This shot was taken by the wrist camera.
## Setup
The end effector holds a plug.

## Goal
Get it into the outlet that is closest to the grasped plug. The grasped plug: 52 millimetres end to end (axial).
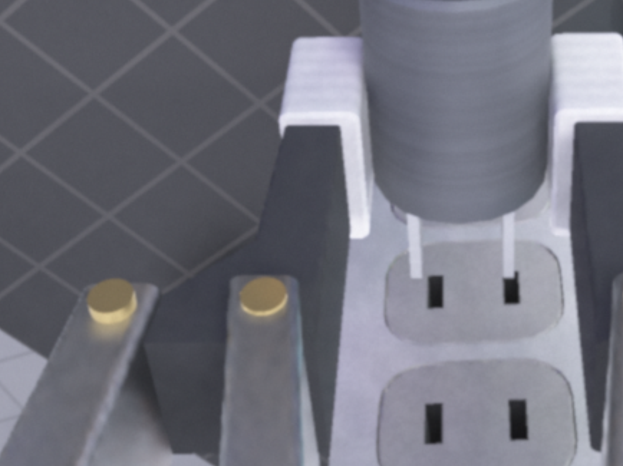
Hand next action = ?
Swing the plug's rear end 3° left, pivoting on its tip. Move the plug 5.7 mm towards the camera. Then slide it straight in.

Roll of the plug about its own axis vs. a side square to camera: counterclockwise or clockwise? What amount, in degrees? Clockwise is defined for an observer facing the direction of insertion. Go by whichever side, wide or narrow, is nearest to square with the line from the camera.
clockwise, 1°

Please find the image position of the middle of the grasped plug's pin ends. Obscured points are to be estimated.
(462, 263)

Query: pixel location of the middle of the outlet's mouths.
(475, 421)

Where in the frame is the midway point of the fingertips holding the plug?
(458, 97)

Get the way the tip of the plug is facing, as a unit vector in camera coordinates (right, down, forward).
[0.03, 0.79, 0.61]

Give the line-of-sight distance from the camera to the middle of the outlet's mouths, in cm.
19.8 cm

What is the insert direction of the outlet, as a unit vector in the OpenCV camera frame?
[0.08, 0.80, 0.59]

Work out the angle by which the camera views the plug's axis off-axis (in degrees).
44°

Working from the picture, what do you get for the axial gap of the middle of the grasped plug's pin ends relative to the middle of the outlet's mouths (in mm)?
27.5 mm

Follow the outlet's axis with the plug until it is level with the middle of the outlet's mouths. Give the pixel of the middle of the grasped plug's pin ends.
(475, 391)

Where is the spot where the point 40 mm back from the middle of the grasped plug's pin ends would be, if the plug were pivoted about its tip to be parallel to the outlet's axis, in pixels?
(439, 29)
